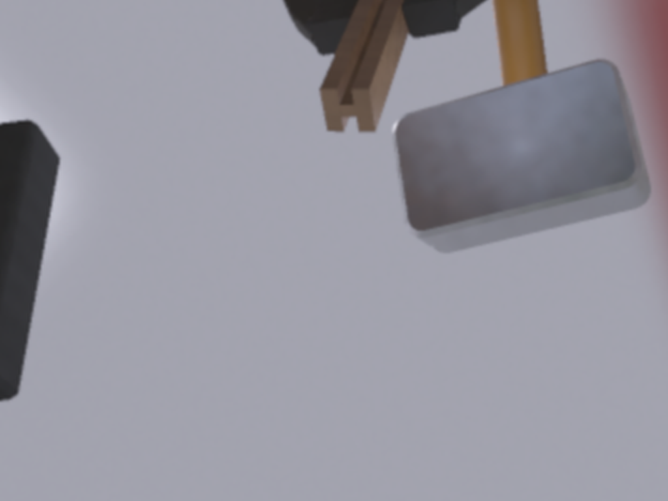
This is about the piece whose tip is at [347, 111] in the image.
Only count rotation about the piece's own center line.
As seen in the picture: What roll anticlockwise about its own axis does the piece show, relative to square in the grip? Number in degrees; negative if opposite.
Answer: -11.4
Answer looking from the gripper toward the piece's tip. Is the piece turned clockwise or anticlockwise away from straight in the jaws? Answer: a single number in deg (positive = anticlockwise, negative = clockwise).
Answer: 11.4
